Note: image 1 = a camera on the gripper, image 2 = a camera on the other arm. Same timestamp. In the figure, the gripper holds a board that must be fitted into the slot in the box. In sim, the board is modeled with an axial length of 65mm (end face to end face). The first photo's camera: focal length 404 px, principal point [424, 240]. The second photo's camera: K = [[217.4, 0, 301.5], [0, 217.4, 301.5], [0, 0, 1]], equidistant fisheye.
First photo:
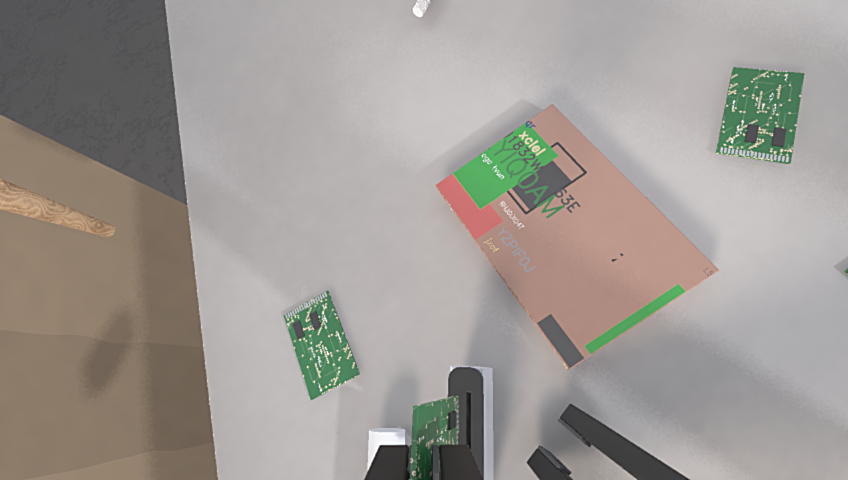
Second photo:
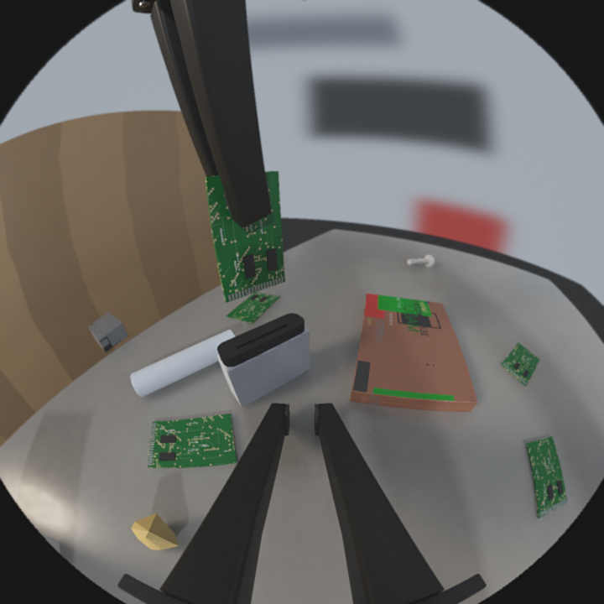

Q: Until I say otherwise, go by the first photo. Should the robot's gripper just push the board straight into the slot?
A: Yes. It's lined up and straight, so push it straight in.
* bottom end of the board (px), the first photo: [456, 444]
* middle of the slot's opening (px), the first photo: [468, 434]
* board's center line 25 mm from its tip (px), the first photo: [443, 455]
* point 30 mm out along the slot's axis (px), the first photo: [457, 444]
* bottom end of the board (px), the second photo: [256, 291]
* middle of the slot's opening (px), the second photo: [263, 335]
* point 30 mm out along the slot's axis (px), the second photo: [257, 294]
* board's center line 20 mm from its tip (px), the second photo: [252, 258]
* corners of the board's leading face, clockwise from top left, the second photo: [225, 301], [283, 281], [285, 281], [226, 303]
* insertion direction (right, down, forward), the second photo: [0.03, 0.86, 0.50]
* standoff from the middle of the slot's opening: 32.0 mm
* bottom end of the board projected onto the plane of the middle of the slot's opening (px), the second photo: [263, 335]
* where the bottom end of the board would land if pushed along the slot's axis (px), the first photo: [468, 434]
